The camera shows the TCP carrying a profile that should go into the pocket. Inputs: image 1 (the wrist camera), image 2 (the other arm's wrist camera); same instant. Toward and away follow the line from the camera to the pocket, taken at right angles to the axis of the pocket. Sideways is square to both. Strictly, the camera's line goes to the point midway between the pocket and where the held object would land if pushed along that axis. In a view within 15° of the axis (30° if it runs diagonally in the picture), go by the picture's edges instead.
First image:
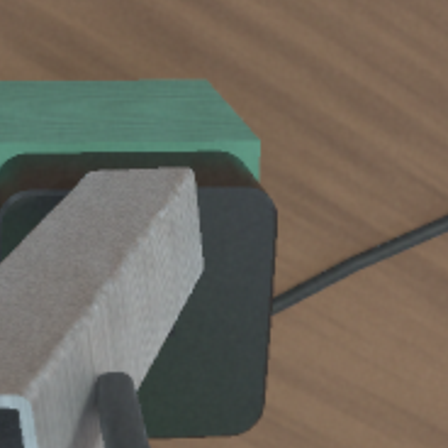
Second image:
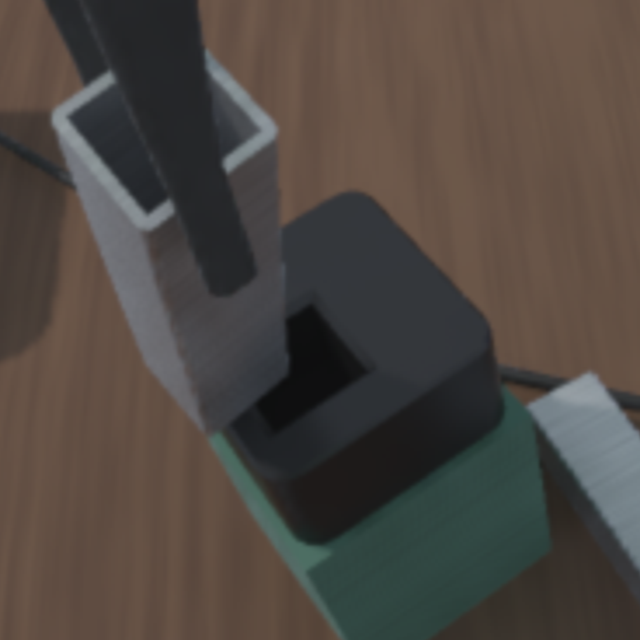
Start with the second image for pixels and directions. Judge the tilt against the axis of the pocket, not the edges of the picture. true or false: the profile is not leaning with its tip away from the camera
false

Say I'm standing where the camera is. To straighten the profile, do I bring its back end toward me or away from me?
Away

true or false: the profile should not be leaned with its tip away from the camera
true

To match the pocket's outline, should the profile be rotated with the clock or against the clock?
with

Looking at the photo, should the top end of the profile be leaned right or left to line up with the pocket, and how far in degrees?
Left, 5°

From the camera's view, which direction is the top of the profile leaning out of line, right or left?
Right

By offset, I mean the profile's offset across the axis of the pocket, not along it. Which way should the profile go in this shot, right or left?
It should go right.

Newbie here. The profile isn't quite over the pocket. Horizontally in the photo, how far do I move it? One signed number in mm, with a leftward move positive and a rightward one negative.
-13.1 mm

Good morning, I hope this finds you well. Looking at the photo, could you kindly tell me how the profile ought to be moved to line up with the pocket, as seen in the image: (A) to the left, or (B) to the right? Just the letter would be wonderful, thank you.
B

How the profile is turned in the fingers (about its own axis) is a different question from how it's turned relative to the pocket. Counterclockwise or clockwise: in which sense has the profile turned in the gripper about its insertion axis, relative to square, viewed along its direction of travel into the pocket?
Counterclockwise

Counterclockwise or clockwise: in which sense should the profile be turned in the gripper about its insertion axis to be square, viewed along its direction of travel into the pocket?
Clockwise
